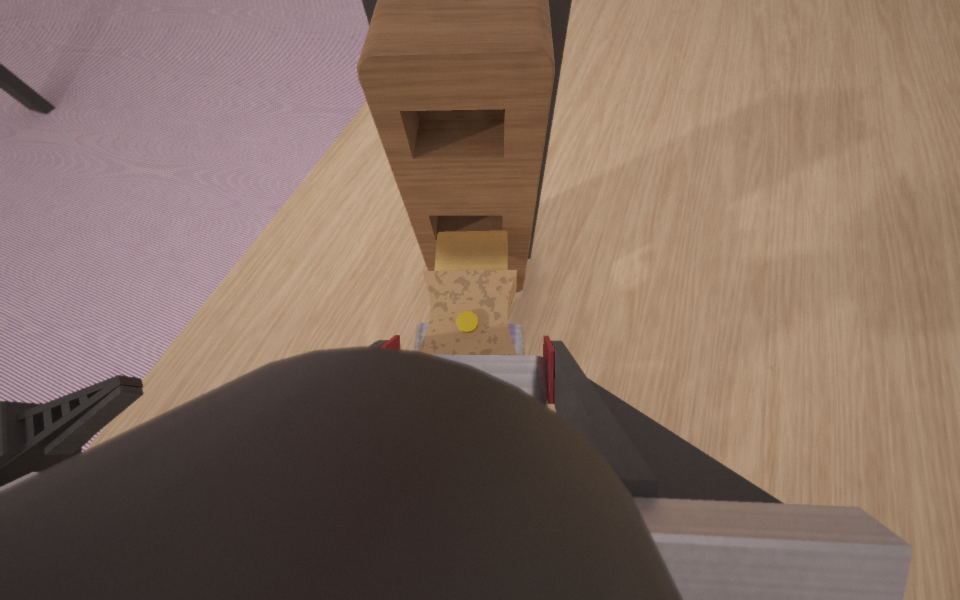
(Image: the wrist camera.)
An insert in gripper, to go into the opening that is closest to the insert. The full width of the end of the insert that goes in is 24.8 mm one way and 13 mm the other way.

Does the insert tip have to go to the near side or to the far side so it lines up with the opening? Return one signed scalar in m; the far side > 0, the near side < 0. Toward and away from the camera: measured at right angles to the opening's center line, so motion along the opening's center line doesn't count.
0.0036
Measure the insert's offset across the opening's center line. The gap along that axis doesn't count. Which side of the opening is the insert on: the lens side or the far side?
the lens side
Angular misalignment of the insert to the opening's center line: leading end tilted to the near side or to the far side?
Near side
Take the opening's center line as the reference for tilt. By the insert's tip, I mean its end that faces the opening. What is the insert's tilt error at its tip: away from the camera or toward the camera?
The tip is off by 6° toward the camera.
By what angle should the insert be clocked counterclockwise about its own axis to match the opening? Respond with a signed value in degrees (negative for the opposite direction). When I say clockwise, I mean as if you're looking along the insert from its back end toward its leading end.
-2
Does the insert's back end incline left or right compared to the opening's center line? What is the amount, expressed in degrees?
1° right
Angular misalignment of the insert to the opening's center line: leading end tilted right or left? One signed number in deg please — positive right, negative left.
-1
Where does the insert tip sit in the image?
[474, 239]
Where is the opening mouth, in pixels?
[467, 228]
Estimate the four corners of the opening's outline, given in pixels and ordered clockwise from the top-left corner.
[428, 215], [502, 215], [502, 240], [435, 240]
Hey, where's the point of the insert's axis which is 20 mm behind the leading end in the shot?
[472, 290]
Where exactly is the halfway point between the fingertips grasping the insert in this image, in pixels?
[470, 358]
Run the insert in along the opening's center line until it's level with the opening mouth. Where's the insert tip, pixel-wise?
[474, 222]
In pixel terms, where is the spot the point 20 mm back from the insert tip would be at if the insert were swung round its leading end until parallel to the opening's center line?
[471, 287]
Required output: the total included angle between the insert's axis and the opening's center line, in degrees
6
